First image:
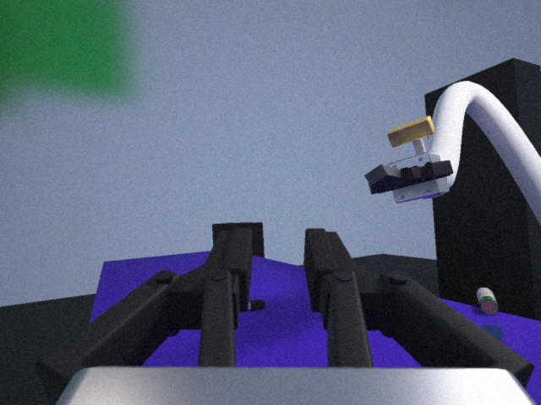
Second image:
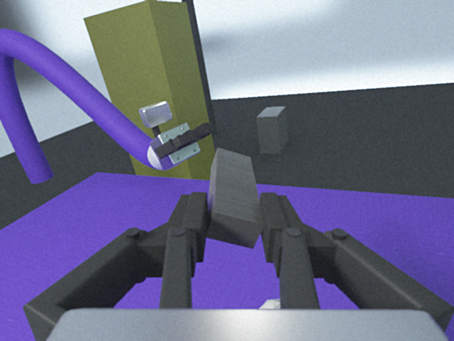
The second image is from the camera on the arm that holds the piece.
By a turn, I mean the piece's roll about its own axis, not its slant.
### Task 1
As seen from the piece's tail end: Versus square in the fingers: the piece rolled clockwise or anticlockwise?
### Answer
clockwise
